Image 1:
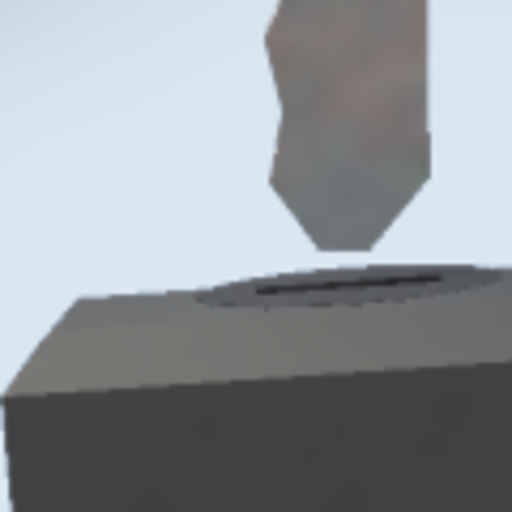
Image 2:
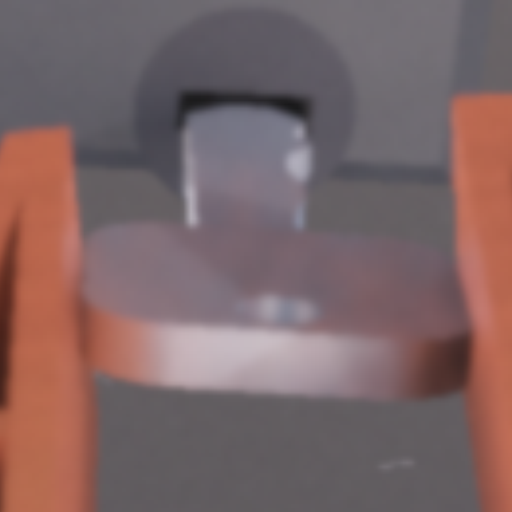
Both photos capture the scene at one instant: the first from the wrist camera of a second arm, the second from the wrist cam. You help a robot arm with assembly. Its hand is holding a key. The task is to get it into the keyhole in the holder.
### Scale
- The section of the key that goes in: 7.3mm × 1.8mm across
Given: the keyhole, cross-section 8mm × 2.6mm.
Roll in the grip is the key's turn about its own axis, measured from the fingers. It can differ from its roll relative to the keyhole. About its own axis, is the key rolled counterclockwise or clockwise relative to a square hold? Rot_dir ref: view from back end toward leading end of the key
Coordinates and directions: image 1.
clockwise
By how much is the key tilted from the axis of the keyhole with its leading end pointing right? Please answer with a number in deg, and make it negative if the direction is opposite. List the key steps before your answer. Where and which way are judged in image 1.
Leading end at (345, 245)
10 mm back along its center line: (340, 6)
If it were straight, that would be at (331, 0)
The difference has a component of 8.8 px right
At about 24.08 px/mm, that's 8.8 / 24.08 = 0.4 mm
Its back end leans asin(0.4 / 10) = 2° that way, so its leading end points left
Final answer: -2
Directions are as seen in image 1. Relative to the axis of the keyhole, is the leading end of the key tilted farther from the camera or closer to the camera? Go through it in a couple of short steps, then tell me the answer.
If it were straight, the key would be seen about 84° from end-on
It's seen about 74° from end-on
Its back end leans 84 - 74 = 10° closer to the camera, so its leading end points farther from the camera
Final answer: farther
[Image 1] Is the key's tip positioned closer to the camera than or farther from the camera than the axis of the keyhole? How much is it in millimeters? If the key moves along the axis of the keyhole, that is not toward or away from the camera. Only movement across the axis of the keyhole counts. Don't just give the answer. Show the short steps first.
Image 1: leading end at (345, 245), keyhole at (348, 285)
Image 2: leading end at (247, 122), keyhole at (244, 112)
Let g be the gap along the axis, d the offset away from image 1's camera, and s the offset to the right in image 1
s ≈ 0.0 mm
In image 1 it looks 1.7 mm out along the axis: 0.99 g + 0.12 d = 1.7
In image 2 it looks 0.6 mm out along the axis: 0.39 g + 0.9 d - 0.18 s = 0.6
Solving: g = 1.7 mm, d = -0.1 mm
Final answer: closer, 0.1 mm
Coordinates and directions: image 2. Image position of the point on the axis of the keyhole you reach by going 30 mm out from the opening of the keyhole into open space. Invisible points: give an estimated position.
(277, 341)
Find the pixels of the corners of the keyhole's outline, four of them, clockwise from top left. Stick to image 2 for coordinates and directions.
(179, 89), (314, 96), (309, 136), (175, 129)
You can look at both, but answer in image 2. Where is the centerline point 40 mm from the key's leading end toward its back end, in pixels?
(273, 313)
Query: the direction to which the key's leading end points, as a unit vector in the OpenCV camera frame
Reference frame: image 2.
[0.04, -0.34, 0.94]
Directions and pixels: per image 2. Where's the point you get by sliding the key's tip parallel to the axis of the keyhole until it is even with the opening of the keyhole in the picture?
(245, 110)
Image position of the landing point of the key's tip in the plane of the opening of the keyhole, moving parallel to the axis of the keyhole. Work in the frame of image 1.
(347, 286)
